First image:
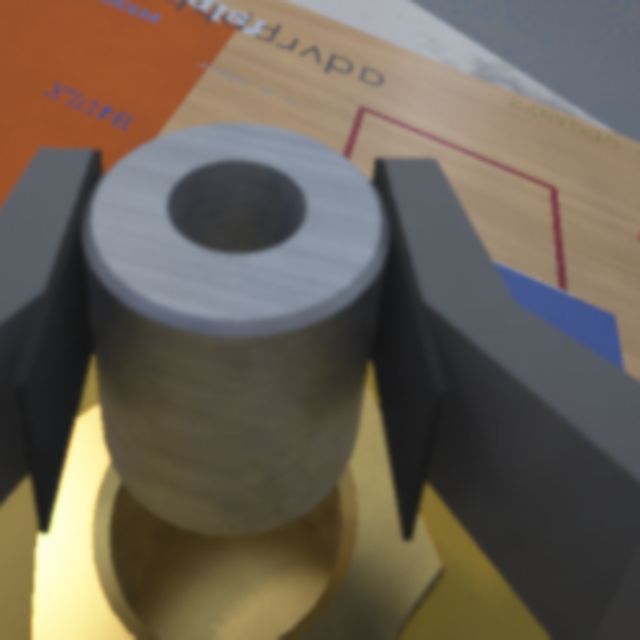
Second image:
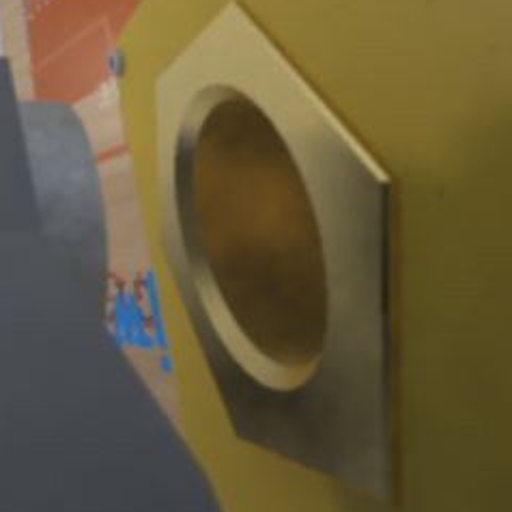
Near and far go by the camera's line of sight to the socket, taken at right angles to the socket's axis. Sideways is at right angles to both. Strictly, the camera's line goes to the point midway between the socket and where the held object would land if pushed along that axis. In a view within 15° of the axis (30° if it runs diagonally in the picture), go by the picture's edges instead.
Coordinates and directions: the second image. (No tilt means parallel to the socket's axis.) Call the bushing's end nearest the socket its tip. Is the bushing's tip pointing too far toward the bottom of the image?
Yes
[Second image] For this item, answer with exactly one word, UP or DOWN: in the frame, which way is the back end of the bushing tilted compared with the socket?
UP
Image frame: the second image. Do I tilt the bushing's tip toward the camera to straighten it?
Yes.
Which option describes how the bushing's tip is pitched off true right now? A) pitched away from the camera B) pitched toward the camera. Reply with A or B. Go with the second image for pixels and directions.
A
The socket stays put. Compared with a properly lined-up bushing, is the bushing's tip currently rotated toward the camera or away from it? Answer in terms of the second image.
The tip is rotated 5° away from the camera.
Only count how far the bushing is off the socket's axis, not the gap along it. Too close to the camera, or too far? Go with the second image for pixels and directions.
Too close.
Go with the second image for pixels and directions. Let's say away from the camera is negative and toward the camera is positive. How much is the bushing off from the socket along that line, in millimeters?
+2.6 mm
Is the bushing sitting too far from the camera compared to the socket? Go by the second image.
No
